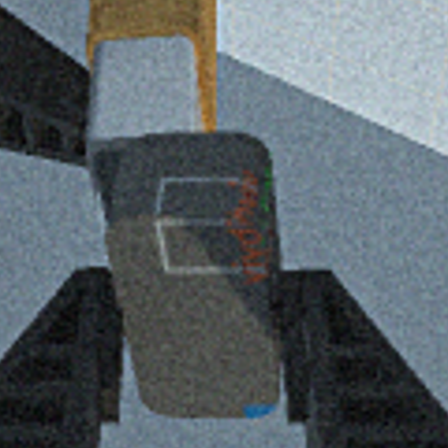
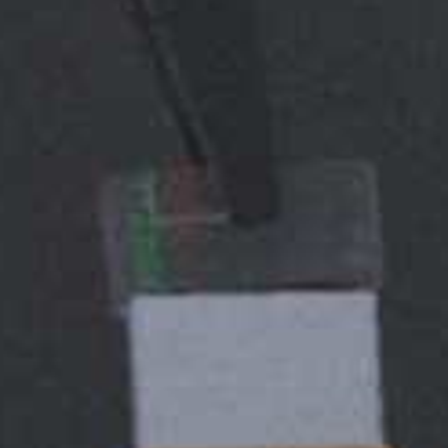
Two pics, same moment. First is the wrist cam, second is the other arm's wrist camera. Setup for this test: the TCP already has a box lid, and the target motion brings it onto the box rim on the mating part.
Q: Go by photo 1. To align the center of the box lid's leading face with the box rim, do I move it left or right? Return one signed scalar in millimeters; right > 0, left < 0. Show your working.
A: Leading end at [209, 239], box rim at [151, 225]
Gap along the axis ≈ 2.8 mm
Pushed straight on, it lands at [209, 222]
Its miss has a component of 57.9 px right
Scale that way ≈ 8.45 px/mm
Offset = 57.9 / 8.45 = 6.9 mm
Final answer: -6.9

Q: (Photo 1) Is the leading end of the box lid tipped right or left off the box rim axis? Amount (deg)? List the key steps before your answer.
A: Leading end at [209, 239]
10 mm back along its center line: [200, 299]
If it were straight, that would be at [209, 303]
The difference has a component of 9.5 px left
At about 8.92 px/mm, that's 9.5 / 8.92 = 1.1 mm
Its rear end leans asin(1.1 / 10) = 6° that way, so its leading end points right
Final answer: right, 6 deg

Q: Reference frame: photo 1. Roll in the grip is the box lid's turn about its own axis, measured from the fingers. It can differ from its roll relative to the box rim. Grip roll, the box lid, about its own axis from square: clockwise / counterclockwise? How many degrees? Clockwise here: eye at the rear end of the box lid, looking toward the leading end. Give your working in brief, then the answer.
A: Across its leading end, its midline runs from [140, 240] to [279, 238]
Square in the fingers, that would run from [139, 234] to [279, 244]
So it's rolled about 7° counterclockwise
Final answer: counterclockwise, 7 deg

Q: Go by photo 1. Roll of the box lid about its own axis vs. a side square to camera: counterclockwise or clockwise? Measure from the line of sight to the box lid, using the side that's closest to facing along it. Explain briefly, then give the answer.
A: Across its leading end, its midline runs from [140, 240] to [279, 238]
Square to the camera, that would run from [139, 229] to [279, 250]
So it's rolled about 13° counterclockwise
Final answer: counterclockwise

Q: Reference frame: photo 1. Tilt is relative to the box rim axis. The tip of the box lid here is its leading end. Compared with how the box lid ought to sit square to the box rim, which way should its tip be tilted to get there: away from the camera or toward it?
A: Toward it

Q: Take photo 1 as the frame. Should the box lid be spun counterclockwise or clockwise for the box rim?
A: Clockwise
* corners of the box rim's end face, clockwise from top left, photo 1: [82, 139], [191, 132], [212, 300], [116, 305]
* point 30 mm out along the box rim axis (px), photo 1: [144, 428]
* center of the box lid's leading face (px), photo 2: [246, 300]
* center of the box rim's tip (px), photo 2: [250, 308]
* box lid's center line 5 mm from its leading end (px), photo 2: [242, 259]
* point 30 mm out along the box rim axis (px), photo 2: [237, 55]
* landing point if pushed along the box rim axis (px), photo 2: [247, 323]
